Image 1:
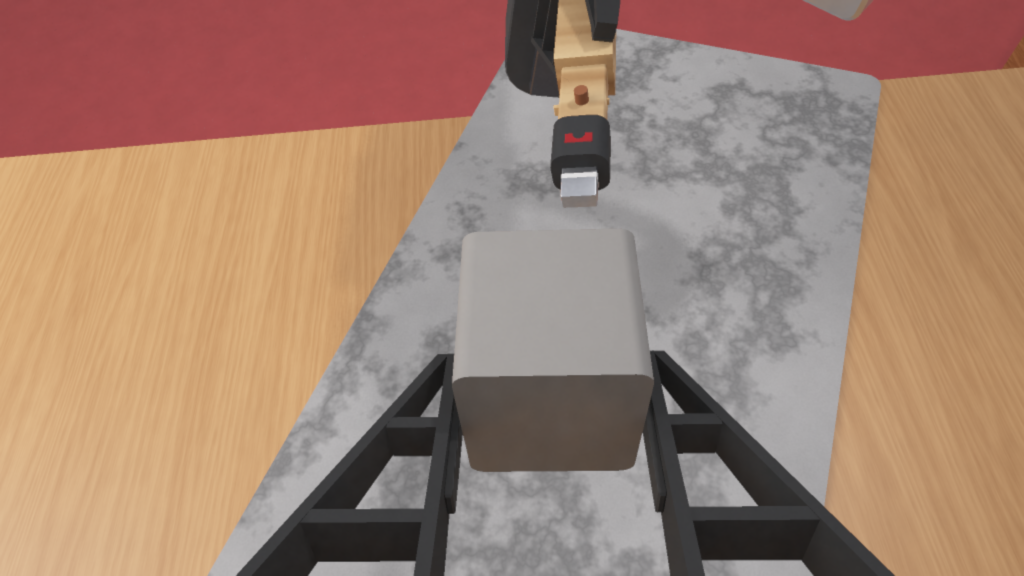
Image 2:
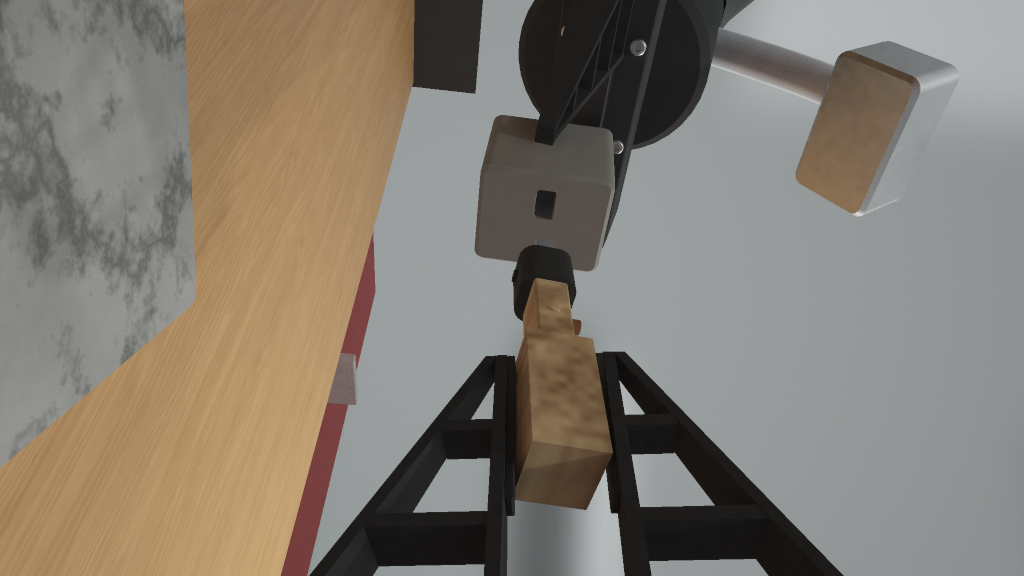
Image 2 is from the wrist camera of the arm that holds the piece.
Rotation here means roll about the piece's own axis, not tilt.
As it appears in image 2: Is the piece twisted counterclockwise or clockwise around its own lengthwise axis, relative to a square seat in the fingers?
clockwise
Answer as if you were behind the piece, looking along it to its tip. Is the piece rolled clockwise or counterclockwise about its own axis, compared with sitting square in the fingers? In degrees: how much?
clockwise, 17°
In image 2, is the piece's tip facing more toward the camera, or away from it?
away
